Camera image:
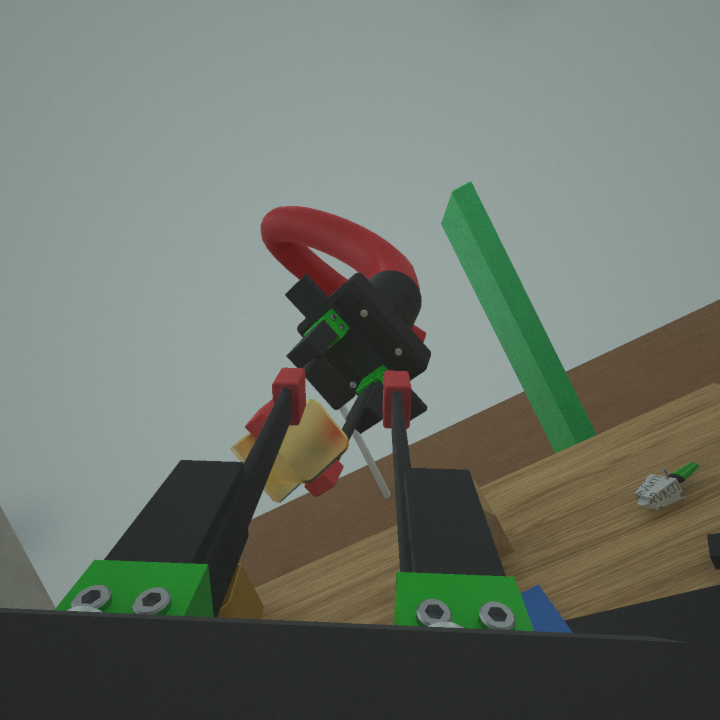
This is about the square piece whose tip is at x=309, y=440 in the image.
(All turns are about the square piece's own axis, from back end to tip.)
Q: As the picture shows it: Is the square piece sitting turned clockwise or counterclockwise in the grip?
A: clockwise

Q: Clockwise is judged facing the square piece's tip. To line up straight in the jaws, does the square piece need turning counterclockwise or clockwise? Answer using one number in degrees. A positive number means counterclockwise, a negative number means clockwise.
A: 6

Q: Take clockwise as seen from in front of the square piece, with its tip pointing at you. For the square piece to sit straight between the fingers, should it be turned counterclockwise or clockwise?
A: counterclockwise

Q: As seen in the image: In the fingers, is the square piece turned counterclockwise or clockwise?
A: clockwise
